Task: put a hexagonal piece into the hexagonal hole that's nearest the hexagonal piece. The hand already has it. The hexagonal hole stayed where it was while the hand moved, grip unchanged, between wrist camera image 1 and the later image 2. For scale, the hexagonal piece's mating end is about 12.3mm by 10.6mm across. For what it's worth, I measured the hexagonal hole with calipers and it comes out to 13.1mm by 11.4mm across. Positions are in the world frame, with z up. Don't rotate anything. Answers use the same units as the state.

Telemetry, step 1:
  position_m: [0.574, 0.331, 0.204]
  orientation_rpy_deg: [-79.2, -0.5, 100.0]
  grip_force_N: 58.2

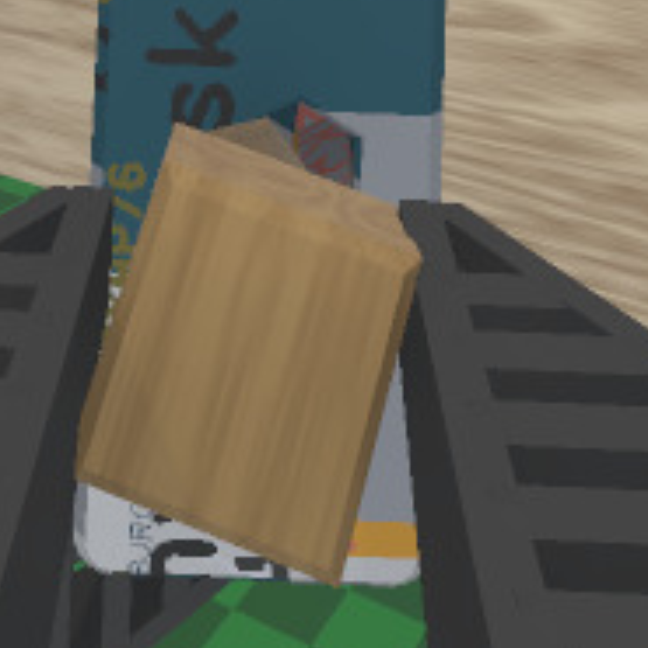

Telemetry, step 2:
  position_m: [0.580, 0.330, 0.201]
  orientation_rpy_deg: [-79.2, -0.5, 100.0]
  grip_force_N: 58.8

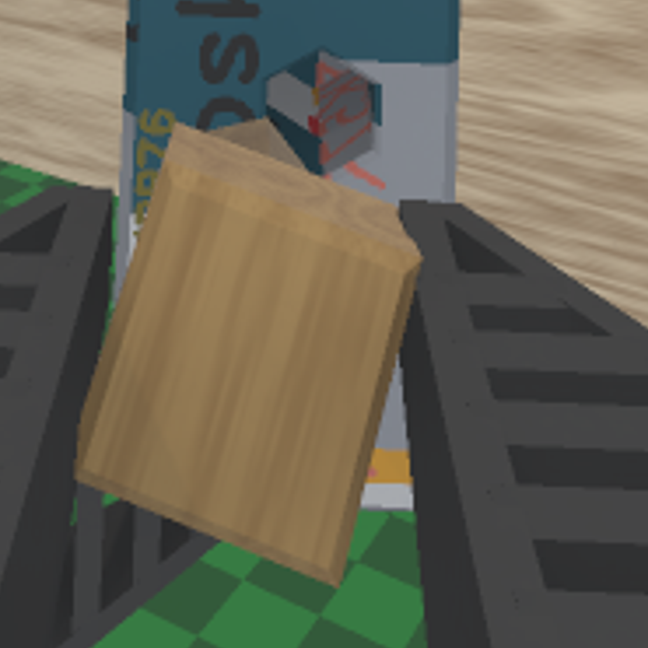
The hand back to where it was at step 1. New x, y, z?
[0.574, 0.331, 0.204]
